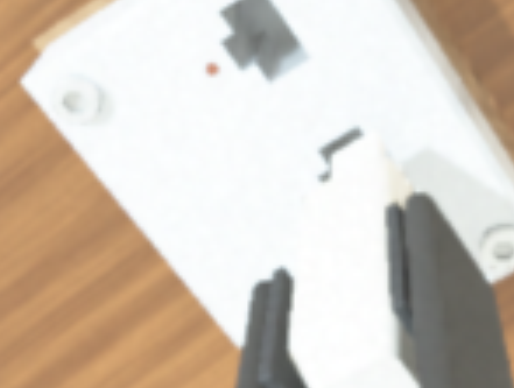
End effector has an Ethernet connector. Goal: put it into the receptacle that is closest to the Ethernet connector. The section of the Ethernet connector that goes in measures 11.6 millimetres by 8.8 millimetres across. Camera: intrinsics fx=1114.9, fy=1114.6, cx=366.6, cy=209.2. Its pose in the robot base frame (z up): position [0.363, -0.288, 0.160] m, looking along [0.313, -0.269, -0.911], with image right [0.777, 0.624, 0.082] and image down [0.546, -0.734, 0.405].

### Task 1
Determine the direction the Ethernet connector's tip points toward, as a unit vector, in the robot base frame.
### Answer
[0.03, 0.08, -1.00]
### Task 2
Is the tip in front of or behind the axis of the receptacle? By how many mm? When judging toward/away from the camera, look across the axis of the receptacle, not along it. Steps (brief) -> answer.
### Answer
Tip at (378, 177), receptacle at (360, 170)
Gap along the axis ≈ 6.9 mm
Pushed straight in, it lands at (377, 155)
Its miss has a component of 14.8 px toward the viewer
Scale that way ≈ 6.7 px/mm
Offset = 14.8 / 6.7 = 2.2 mm
So: 2.2 mm in front
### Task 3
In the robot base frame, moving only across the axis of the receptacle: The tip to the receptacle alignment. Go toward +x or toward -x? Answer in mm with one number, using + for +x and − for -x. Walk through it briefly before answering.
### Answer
Move to the right ≈ -2.3 mm, along [0.76, 0.64, 0.07]
Move away from the viewer ≈ 2.2 mm, along [0.65, -0.76, -0.05]
x: -2.3 × 0.76 + 2.2 × 0.65 = -0.3 mm
So: -0.3
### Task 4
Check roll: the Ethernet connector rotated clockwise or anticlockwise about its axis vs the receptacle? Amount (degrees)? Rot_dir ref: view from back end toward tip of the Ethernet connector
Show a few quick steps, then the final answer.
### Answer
Across its tip, its midline runs from (349, 193) to (406, 160)
Matched to the receptacle, that would run from (349, 193) to (406, 160)
So it's rolled about 0°
So: 0°
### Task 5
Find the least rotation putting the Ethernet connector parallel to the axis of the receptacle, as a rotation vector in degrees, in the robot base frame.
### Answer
[0, 0, 0]
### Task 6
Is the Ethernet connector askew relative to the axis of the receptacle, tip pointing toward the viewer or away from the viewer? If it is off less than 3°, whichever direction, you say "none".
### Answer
none
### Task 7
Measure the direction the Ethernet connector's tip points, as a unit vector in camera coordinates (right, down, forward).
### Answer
[-0.01, -0.45, 0.89]
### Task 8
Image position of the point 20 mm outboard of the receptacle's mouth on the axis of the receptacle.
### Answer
(360, 239)
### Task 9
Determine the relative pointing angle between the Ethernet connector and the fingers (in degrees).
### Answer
0
